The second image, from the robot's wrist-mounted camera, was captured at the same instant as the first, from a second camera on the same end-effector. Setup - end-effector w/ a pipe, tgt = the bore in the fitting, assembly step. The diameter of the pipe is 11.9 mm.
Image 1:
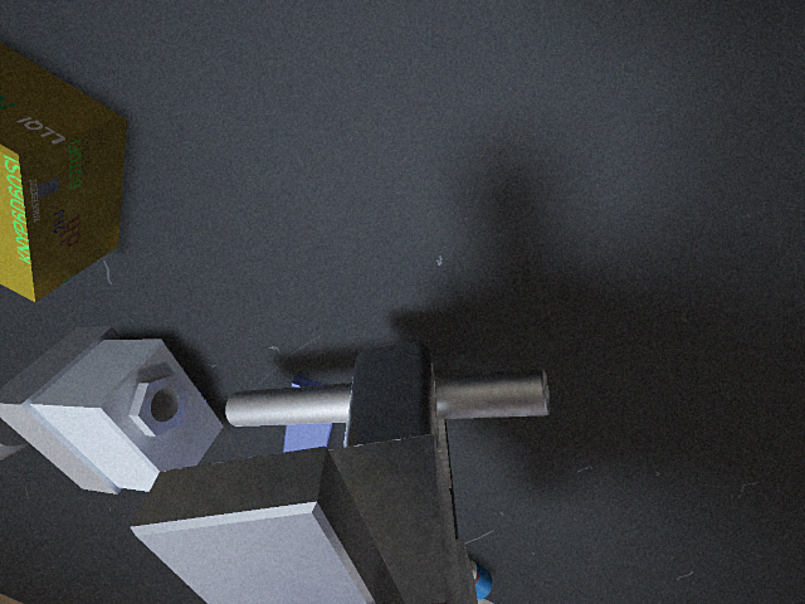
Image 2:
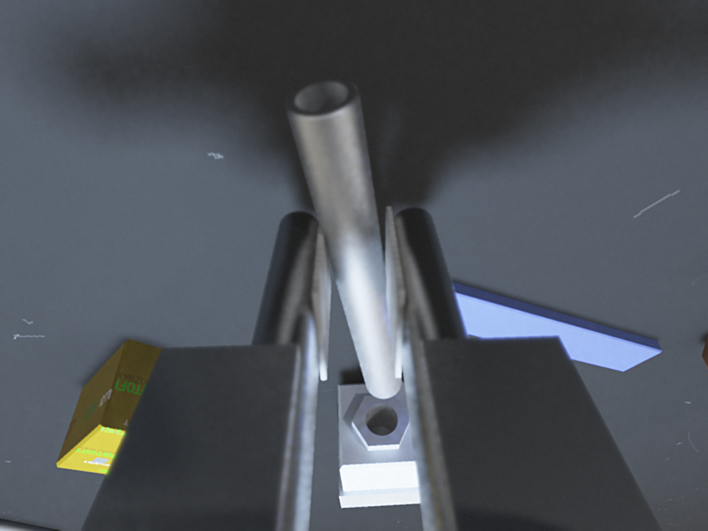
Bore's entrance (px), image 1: (165, 404)
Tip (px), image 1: (238, 408)
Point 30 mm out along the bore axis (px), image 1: (230, 408)
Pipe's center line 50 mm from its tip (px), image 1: (364, 401)
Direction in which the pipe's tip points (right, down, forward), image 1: [-0.91, 0.14, 0.39]
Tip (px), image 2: (383, 381)
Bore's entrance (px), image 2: (381, 419)
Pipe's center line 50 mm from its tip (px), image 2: (364, 292)
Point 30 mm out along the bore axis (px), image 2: (383, 386)
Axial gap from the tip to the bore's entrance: 33.7 mm
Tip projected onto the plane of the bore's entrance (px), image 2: (381, 419)
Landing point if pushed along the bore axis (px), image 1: (165, 404)
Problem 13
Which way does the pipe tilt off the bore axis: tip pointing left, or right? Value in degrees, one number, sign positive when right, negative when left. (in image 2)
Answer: 7
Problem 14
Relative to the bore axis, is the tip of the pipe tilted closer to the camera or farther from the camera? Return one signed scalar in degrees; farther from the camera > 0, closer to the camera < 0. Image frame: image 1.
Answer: 5
